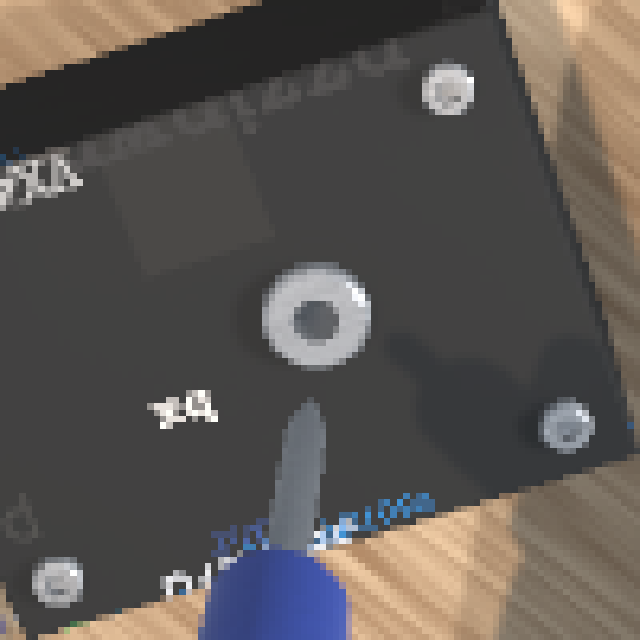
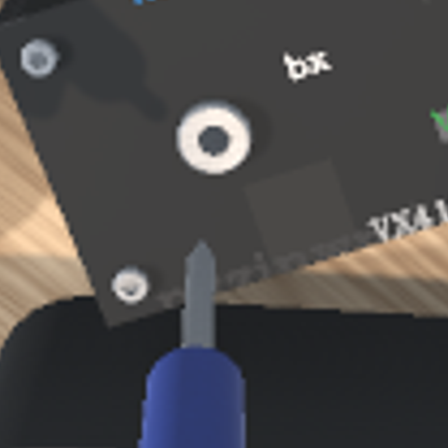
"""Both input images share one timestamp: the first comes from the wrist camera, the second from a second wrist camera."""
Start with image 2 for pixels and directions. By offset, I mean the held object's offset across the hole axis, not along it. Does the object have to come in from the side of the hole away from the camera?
Yes
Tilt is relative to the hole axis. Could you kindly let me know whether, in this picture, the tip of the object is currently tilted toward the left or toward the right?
The tip is tilted toward the left.
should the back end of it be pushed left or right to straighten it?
left
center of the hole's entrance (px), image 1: (316, 321)
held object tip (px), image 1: (311, 402)
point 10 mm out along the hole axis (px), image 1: (312, 374)
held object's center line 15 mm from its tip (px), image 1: (294, 504)
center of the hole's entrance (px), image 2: (214, 140)
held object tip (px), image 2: (202, 242)
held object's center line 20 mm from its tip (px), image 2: (197, 340)
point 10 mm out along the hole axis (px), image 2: (210, 173)
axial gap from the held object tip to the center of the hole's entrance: 21.0 mm
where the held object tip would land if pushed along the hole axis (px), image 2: (211, 164)
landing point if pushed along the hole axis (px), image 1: (319, 287)
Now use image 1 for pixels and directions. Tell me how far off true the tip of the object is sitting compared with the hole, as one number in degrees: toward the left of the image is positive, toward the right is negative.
-2°
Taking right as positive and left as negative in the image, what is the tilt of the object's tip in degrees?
2°
